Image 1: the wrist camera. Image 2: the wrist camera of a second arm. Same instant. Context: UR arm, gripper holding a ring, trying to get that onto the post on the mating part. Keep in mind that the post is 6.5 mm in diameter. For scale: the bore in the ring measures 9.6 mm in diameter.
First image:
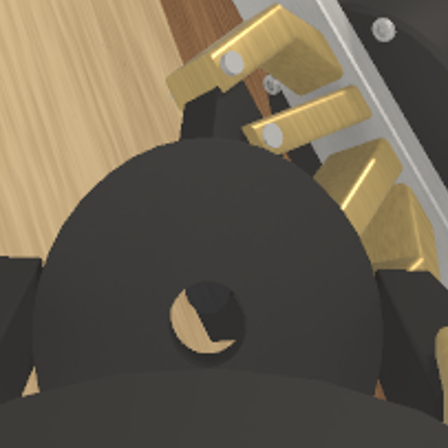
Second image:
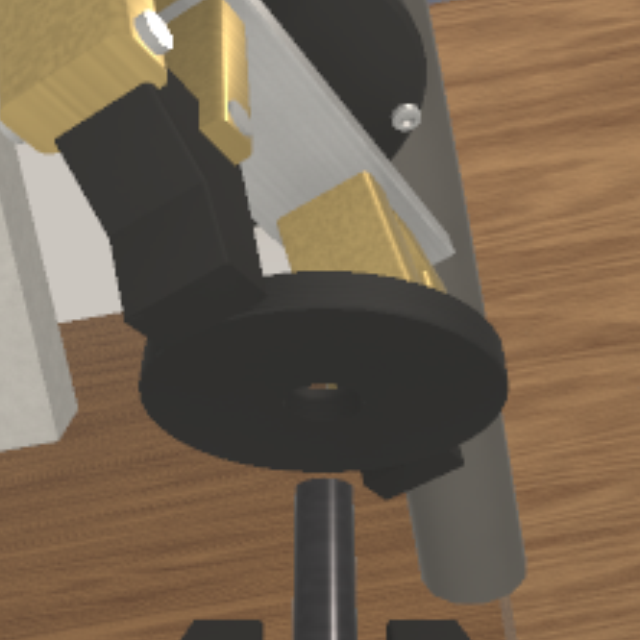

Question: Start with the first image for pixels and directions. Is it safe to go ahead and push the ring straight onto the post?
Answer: Yes. It's lined up and straight, so slide it straight on.
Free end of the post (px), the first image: (207, 288)
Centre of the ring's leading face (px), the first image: (207, 312)
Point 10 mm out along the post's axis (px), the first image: (207, 311)
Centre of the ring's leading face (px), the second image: (323, 403)
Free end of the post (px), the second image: (324, 488)
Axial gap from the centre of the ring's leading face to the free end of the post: 10.2 mm
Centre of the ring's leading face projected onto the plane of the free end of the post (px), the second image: (324, 488)
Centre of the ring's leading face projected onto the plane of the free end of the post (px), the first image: (207, 288)
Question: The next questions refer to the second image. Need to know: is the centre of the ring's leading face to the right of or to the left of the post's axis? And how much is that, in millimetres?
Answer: 0.0 mm
